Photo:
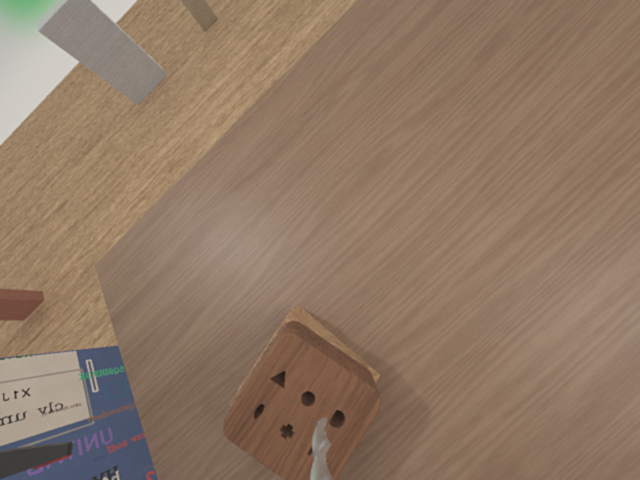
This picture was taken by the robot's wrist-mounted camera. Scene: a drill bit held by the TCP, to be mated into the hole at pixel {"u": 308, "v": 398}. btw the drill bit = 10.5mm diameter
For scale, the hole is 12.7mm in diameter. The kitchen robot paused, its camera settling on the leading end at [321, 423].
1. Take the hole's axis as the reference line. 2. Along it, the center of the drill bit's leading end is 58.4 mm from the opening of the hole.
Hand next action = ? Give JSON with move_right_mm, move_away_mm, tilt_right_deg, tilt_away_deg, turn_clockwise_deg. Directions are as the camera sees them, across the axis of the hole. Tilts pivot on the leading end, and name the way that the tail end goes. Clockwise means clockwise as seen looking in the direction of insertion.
{"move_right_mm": -10.5, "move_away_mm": 17.9, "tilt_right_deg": 0, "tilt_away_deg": 6, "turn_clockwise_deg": 0}
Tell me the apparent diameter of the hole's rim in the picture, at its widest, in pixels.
16
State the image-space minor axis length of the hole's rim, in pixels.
15
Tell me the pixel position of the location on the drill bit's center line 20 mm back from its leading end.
[321, 443]
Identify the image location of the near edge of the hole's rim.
[308, 391]
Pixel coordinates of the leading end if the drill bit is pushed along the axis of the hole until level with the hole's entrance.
[321, 377]
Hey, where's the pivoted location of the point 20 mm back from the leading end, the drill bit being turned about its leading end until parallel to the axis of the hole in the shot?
[321, 448]
